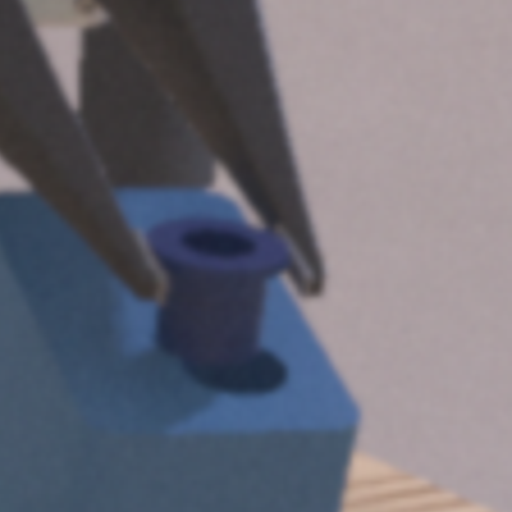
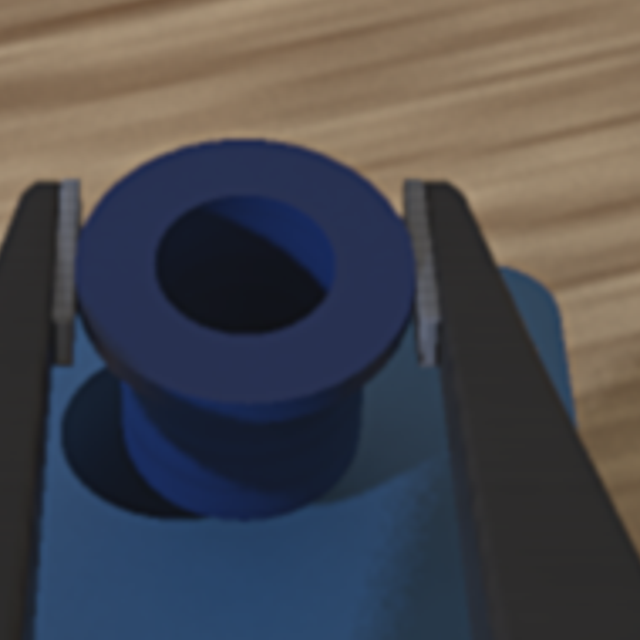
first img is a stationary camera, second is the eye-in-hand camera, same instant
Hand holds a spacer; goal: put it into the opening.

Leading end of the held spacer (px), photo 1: (206, 343)
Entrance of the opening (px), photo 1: (234, 366)
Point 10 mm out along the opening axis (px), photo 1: (244, 311)
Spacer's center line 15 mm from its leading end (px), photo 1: (217, 252)
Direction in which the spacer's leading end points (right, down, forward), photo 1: [-0.11, 0.91, 0.40]
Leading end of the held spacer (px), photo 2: (242, 419)
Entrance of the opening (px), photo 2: (180, 429)
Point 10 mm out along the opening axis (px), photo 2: (179, 323)
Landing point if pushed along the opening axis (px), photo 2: (241, 452)
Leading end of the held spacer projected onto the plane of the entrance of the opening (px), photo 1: (203, 360)
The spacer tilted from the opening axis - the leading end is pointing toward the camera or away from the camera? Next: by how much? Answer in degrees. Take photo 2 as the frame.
Away, 9°
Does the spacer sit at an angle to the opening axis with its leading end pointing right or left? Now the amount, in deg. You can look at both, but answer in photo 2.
0°
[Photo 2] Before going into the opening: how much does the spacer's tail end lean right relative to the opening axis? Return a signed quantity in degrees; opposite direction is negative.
0
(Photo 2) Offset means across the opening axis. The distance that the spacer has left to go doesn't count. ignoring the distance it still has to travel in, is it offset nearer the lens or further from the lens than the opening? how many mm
nearer the lens, 2.1 mm
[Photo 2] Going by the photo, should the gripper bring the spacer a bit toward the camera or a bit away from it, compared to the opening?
A bit away from the camera, 2.1 mm.
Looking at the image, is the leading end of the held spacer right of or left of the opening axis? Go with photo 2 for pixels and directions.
Right
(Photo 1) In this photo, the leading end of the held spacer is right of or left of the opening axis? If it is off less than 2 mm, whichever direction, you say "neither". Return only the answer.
Left
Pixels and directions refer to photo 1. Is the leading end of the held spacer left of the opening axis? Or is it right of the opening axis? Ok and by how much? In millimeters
Left, 4.9 mm
